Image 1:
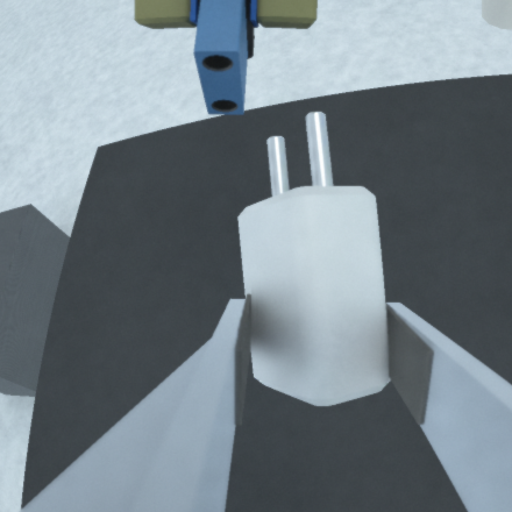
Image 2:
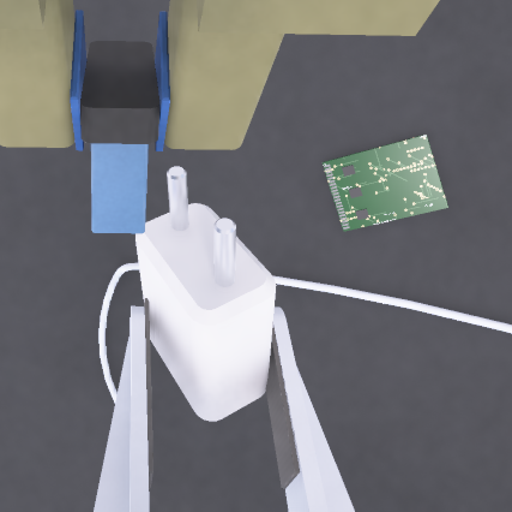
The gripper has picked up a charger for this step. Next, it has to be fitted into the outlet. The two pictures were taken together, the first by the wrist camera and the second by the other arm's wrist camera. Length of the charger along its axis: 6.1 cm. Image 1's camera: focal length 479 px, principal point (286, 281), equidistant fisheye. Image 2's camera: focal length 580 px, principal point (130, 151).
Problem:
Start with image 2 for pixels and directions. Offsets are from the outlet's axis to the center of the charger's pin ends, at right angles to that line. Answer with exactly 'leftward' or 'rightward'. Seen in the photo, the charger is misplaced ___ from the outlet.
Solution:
rightward
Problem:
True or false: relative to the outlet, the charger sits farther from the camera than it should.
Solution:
True
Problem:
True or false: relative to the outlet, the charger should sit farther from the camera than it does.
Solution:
False
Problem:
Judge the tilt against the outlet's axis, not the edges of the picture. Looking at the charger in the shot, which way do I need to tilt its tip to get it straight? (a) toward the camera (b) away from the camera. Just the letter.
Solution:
b
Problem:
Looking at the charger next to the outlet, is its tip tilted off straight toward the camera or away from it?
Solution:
Its tip is tilted off toward the camera.
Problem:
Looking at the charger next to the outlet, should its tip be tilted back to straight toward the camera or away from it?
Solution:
Its tip should be tilted back away from the camera.
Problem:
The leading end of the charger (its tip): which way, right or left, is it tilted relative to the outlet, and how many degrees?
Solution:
Left, 6°
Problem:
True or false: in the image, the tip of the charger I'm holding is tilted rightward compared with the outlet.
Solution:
False
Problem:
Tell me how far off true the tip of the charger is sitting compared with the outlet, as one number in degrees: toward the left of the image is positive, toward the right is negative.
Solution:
6°
